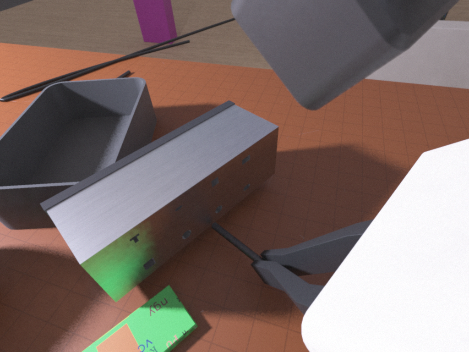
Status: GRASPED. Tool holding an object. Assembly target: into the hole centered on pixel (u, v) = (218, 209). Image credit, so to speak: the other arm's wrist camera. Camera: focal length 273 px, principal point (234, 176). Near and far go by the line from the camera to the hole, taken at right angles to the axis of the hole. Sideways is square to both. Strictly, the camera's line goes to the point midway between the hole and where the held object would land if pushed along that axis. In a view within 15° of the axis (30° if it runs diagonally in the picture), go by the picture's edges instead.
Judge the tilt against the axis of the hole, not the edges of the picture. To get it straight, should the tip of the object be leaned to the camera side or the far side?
Lean it 3.6° to the camera side.
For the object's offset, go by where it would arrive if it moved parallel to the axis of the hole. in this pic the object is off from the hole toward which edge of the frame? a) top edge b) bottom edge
b
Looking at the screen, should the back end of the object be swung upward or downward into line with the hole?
downward
